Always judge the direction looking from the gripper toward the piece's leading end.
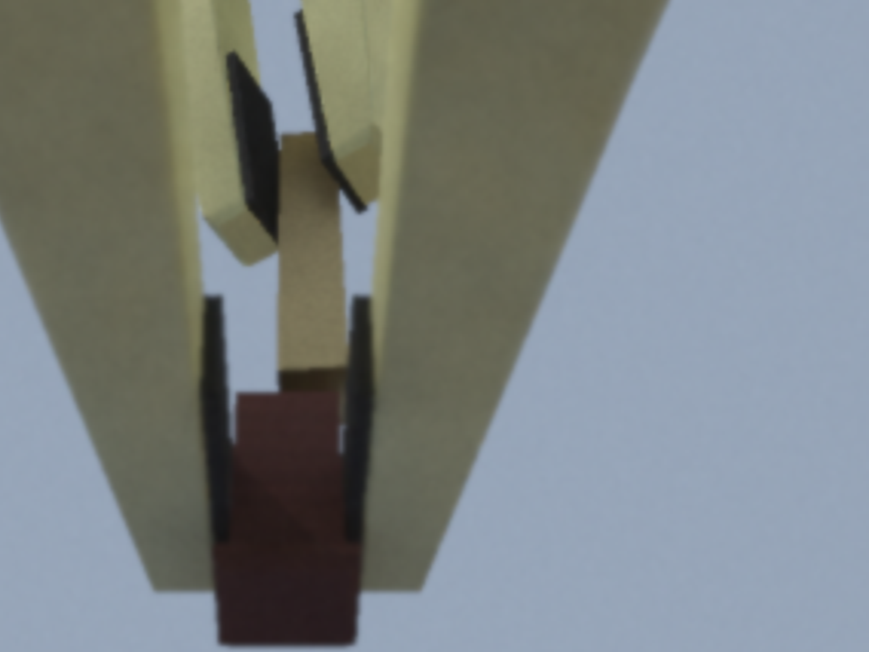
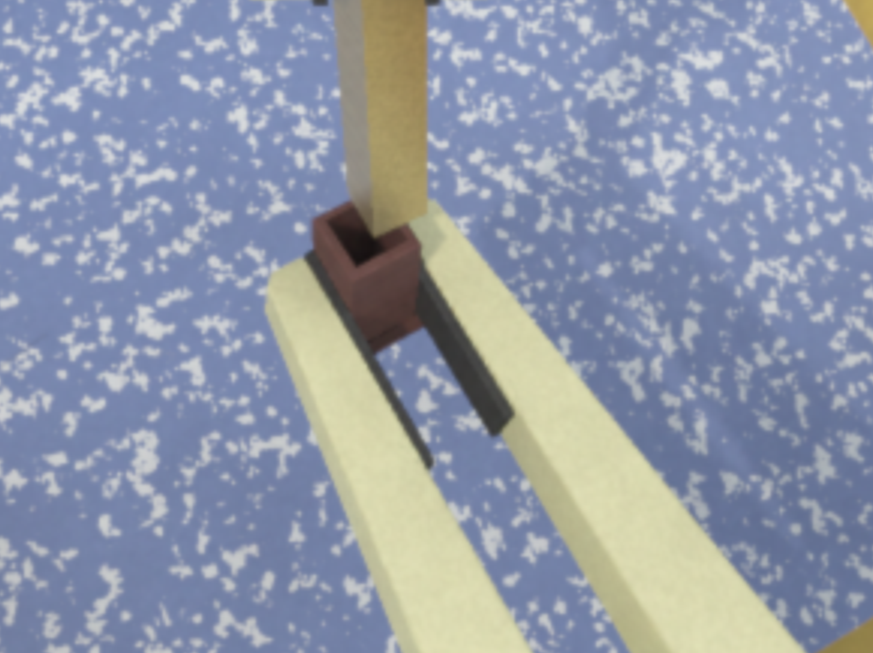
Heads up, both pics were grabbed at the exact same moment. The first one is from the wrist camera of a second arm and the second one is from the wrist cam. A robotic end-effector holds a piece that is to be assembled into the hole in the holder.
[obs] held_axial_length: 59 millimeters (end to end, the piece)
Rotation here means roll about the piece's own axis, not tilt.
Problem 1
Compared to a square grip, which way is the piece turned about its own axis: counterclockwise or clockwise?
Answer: counterclockwise

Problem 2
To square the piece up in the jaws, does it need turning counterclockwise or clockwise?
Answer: clockwise
